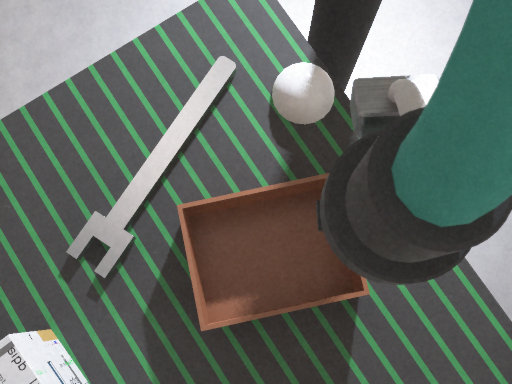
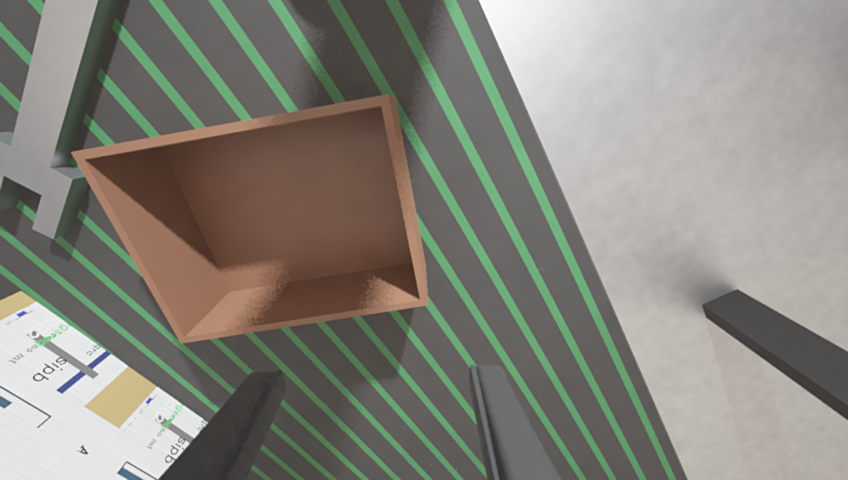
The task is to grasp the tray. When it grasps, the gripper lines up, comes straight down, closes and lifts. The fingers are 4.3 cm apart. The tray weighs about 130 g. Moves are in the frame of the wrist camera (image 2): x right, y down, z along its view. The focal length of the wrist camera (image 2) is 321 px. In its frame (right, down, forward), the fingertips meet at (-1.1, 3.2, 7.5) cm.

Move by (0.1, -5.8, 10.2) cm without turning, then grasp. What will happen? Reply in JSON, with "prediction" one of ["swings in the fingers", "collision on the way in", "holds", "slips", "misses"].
{"prediction": "holds"}

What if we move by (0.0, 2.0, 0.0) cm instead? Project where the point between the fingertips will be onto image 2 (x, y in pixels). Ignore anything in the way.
(377, 464)

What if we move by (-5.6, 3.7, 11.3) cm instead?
(309, 357)

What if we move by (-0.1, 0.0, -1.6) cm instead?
(360, 414)

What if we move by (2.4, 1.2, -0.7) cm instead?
(486, 446)
